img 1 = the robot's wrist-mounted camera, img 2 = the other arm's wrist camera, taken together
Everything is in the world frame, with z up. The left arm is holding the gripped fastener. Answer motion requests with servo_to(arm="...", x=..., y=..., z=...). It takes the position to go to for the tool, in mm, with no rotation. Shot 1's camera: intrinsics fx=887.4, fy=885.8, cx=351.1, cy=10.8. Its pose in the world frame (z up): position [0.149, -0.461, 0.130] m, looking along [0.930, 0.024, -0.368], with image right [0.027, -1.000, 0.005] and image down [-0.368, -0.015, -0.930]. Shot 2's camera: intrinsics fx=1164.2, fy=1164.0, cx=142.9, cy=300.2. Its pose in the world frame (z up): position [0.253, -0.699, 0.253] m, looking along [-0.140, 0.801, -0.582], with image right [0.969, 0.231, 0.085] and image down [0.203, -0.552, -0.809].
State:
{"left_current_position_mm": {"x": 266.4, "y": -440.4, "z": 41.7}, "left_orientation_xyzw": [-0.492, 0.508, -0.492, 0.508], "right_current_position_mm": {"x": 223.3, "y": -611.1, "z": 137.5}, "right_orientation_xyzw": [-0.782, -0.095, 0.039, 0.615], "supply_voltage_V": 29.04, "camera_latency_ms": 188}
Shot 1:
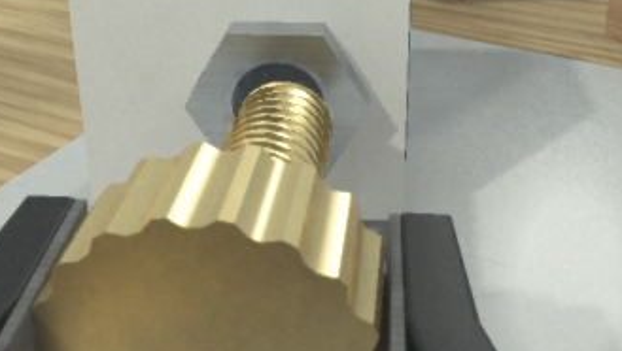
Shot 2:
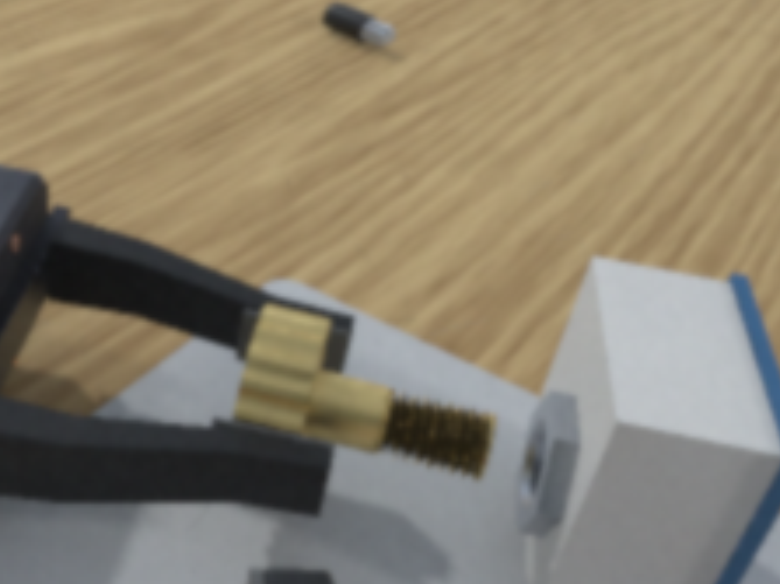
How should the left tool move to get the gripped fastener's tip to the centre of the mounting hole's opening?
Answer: servo_to(arm="left", x=280.0, y=-437.2, z=37.6)
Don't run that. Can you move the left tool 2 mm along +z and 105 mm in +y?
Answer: servo_to(arm="left", x=266.4, y=-335.4, z=43.7)
